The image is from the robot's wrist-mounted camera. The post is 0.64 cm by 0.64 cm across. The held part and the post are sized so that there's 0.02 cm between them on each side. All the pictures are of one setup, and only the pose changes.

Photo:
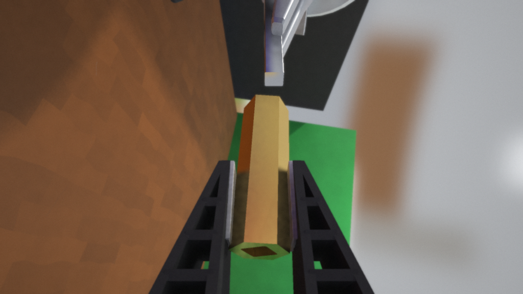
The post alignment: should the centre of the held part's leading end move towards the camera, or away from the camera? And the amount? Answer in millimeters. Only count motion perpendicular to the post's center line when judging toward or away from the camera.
2 mm towards
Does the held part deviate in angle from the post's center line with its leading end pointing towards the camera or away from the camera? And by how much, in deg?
2.7 degrees away
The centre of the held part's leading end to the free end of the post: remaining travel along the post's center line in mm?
11 mm

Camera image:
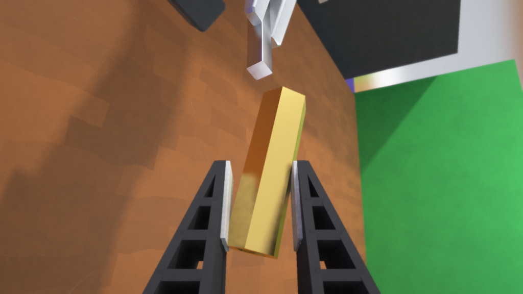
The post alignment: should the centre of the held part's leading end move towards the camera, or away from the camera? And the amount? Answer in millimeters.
2 mm towards
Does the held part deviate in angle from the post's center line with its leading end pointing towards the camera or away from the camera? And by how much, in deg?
7.2 degrees towards
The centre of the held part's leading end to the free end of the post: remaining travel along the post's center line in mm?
12 mm

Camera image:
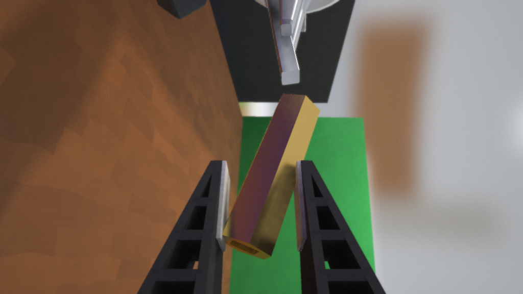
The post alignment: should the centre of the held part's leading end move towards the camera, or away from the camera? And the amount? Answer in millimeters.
3 mm away
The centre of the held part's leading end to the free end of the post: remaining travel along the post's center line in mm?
17 mm

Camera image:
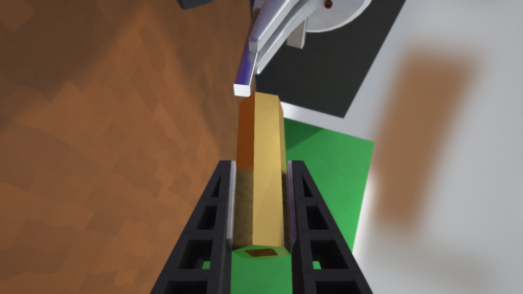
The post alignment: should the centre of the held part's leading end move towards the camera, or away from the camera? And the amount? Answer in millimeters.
15 mm away
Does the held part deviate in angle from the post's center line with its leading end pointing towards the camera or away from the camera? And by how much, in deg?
1.8 degrees away
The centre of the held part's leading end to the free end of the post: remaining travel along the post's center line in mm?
18 mm
